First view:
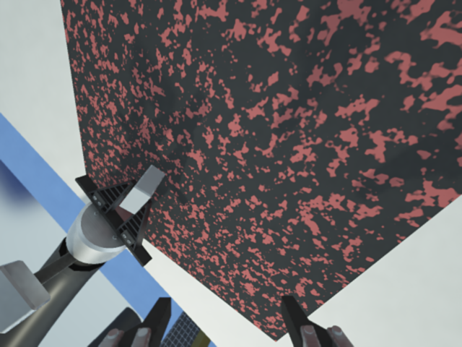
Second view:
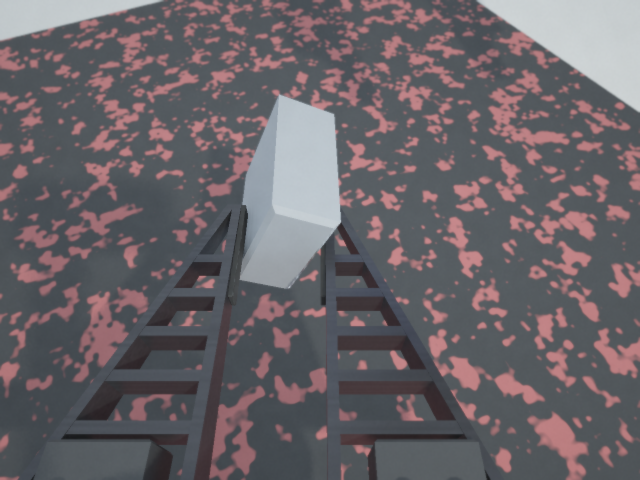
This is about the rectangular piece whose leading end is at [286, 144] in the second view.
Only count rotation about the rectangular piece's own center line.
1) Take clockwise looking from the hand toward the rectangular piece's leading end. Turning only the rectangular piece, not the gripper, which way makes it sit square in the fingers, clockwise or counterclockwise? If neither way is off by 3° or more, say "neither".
Counterclockwise
